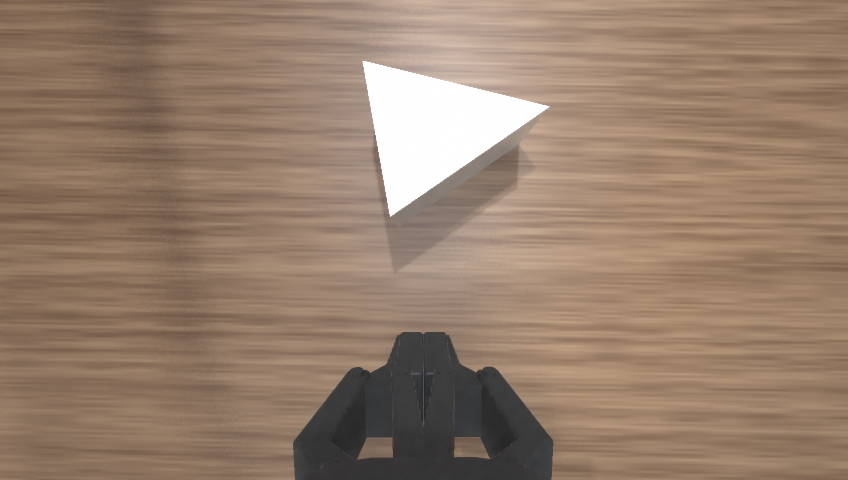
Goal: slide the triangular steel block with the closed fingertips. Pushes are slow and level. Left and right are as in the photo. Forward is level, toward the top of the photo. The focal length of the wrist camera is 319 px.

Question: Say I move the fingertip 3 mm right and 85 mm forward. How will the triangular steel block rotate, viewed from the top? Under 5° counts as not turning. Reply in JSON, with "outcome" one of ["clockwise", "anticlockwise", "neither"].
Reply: {"outcome": "clockwise"}

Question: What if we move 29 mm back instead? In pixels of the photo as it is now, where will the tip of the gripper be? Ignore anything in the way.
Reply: [423, 422]
